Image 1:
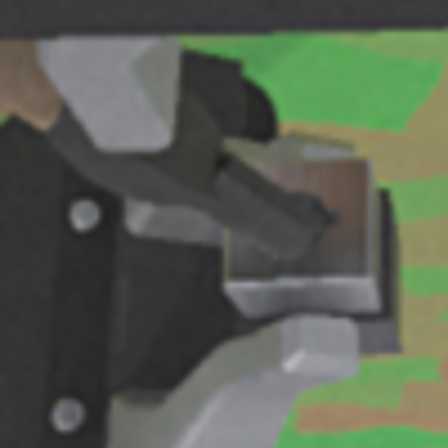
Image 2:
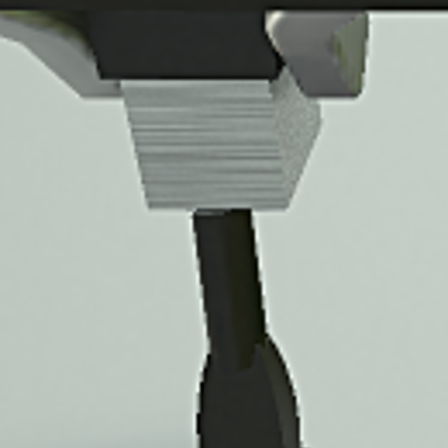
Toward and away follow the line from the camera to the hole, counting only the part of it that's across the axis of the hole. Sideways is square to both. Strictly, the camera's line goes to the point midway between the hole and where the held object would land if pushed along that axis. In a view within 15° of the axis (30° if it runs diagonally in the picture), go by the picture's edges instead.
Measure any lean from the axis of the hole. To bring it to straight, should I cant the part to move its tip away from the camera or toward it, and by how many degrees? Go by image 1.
Tip away from the camera, 17°
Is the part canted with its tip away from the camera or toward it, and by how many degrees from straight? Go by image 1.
Tip toward the camera, 17°
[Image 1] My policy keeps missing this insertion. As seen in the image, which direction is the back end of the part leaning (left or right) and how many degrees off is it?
Left, 19 degrees
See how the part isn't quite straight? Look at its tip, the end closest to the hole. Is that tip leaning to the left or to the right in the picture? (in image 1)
Right
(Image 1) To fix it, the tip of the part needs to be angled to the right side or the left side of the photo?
It needs to be angled to the left side.
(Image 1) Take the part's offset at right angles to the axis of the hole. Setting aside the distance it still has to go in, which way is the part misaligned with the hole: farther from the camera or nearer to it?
Nearer
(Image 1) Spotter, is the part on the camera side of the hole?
Yes
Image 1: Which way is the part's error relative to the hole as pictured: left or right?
Left
